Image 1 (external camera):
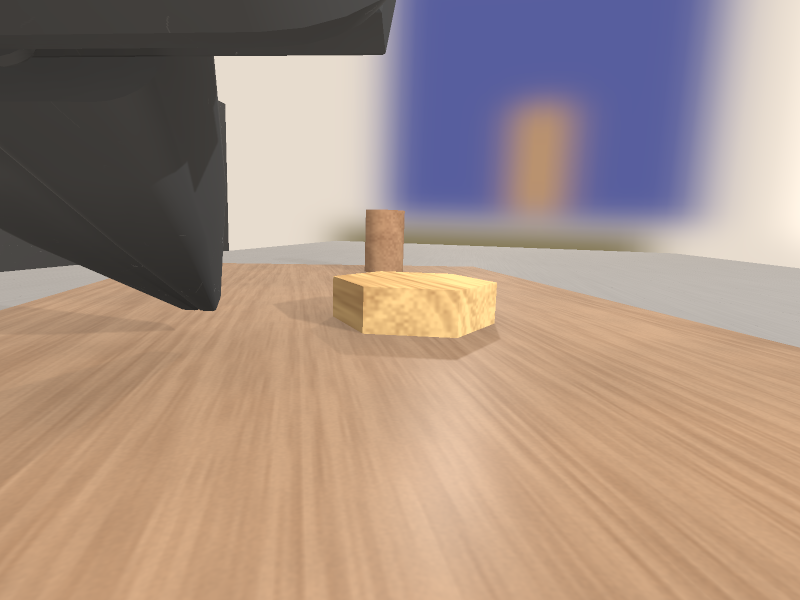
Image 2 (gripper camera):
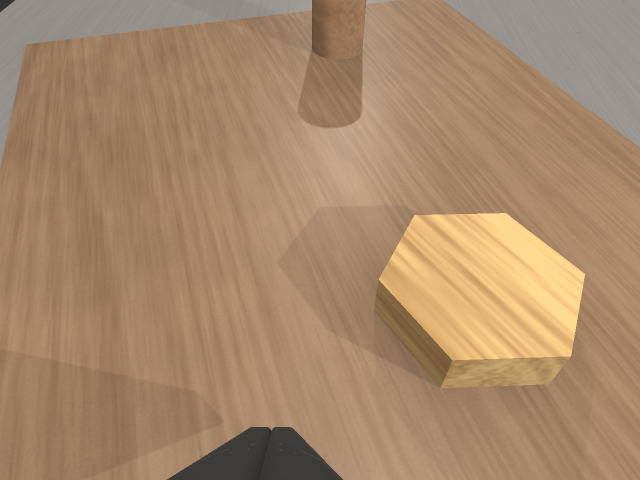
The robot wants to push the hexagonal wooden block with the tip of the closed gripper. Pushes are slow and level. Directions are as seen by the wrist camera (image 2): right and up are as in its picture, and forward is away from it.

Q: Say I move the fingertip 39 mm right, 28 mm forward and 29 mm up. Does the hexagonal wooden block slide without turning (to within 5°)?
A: No

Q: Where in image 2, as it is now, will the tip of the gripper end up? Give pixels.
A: [414, 297]

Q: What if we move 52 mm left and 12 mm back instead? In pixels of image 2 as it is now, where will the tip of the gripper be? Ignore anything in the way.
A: [14, 460]
